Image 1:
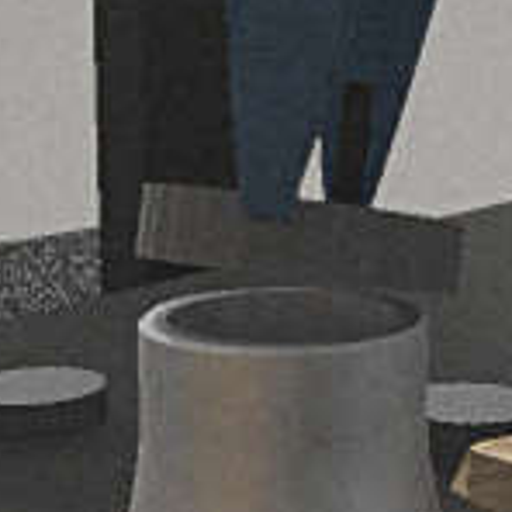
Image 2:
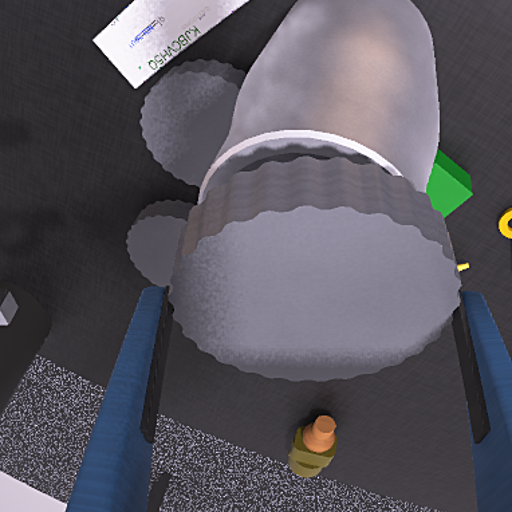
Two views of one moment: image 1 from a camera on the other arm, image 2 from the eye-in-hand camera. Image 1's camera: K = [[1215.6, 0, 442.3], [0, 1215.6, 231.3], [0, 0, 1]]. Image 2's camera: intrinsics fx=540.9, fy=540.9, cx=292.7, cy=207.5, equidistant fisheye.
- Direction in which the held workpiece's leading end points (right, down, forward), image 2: [0.01, -0.69, 0.72]
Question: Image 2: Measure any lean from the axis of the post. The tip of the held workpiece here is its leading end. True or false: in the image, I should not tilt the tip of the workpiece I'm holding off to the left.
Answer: True
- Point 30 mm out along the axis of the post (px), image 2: (278, 344)
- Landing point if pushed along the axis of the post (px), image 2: (319, 242)
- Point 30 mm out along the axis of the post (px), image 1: (284, 145)
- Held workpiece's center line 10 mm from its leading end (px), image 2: (315, 302)
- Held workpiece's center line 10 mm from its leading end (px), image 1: (305, 219)
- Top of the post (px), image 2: (307, 235)
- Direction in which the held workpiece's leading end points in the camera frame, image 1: [-0.12, 0.99, -0.03]
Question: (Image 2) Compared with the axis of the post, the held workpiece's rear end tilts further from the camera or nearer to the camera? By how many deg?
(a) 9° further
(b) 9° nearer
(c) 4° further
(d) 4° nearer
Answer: c
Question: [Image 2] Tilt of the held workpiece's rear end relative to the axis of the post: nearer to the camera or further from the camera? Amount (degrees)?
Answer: 4° further
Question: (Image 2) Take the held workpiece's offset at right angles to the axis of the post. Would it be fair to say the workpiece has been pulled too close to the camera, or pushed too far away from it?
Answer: pushed
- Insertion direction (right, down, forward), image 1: [-0.02, 0.99, 0.15]
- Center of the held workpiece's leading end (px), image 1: (298, 274)
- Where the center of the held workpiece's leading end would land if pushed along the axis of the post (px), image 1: (298, 311)
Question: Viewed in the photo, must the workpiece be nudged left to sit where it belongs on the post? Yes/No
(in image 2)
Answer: Yes
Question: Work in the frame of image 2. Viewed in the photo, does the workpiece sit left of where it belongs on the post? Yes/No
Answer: No
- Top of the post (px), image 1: (285, 314)
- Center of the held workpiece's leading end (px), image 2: (314, 264)
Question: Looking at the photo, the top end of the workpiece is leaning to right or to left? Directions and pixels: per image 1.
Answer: right
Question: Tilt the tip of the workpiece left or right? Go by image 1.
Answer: Right
